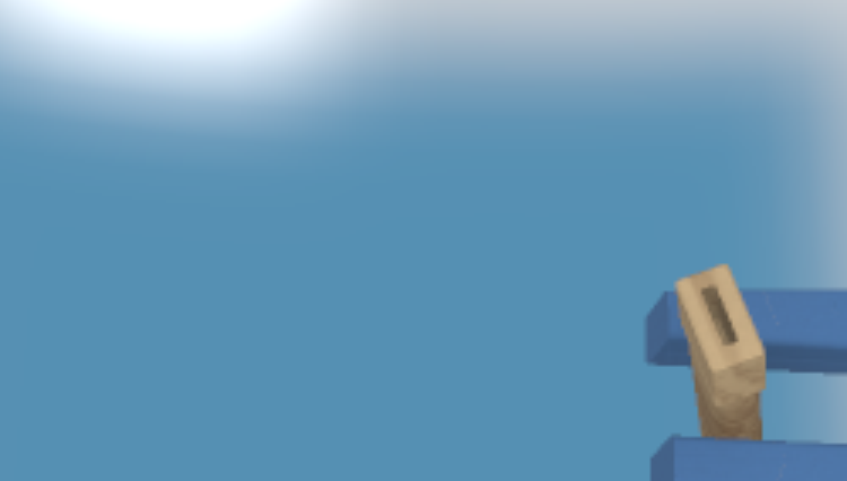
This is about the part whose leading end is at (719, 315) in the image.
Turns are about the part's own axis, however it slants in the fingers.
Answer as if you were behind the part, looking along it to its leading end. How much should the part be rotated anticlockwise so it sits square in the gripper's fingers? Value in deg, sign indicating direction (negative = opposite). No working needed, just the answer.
18
